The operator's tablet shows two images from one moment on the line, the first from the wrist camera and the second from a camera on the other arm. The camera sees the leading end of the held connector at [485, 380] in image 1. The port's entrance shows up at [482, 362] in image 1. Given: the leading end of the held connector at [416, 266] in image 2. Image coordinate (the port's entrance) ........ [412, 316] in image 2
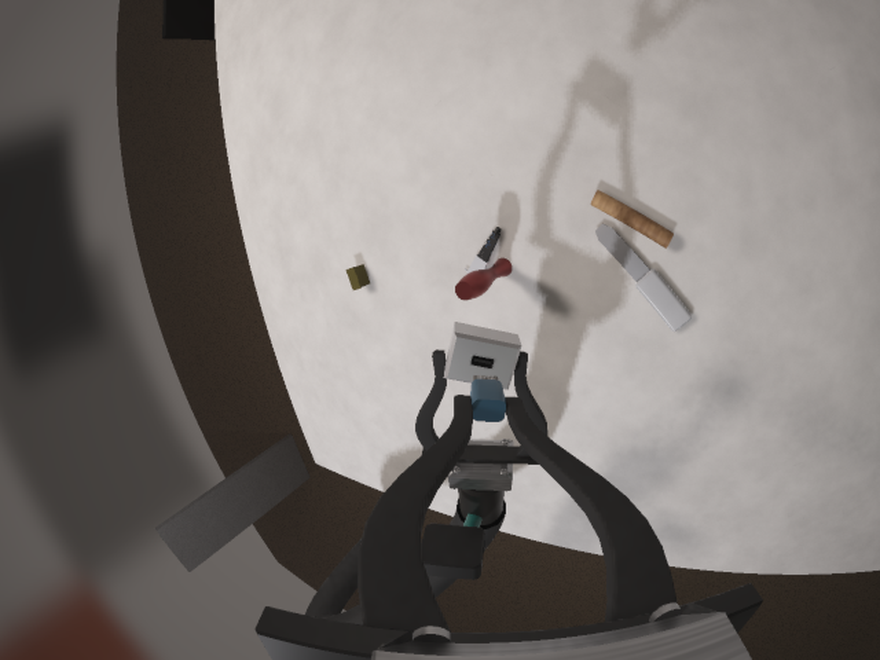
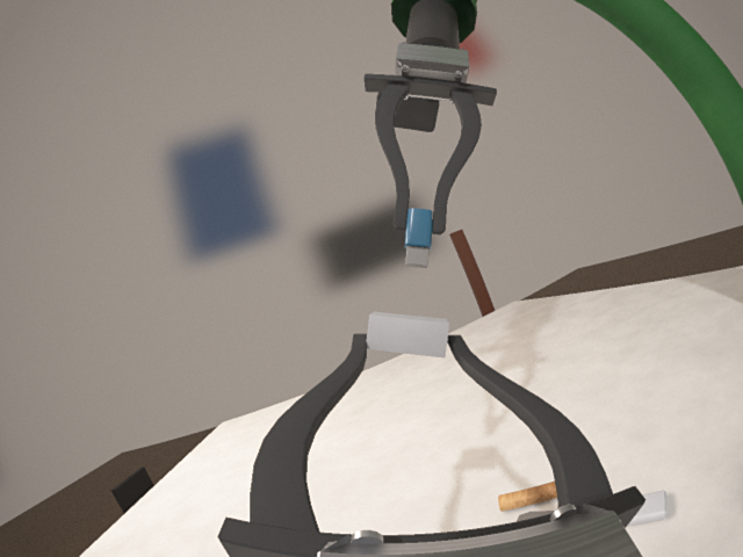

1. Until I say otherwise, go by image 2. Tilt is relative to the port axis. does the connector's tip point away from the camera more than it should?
no
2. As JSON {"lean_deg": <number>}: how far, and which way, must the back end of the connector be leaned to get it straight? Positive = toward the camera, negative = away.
{"lean_deg": 6}
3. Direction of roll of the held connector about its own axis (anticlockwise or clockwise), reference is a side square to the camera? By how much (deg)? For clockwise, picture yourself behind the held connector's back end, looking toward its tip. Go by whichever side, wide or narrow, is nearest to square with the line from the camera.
3° anticlockwise
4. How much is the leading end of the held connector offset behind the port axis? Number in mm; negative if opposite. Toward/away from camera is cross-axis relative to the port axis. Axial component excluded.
2.7
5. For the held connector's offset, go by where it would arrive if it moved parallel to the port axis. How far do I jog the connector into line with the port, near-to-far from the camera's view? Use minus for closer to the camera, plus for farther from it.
-2.7 mm
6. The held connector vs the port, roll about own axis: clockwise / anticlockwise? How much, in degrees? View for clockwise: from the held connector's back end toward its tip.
9° anticlockwise
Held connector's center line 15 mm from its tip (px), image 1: [486, 395]
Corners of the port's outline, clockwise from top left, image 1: [472, 355], [494, 359], [492, 368], [470, 364]
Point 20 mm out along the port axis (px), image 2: [416, 273]
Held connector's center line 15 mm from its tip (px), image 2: [418, 237]
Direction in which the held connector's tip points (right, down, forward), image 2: [-0.11, 0.97, -0.22]
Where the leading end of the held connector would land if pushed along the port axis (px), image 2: [411, 316]
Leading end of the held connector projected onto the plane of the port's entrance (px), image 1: [482, 357]
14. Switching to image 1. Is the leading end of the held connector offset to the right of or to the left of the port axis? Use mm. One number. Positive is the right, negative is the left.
0.3
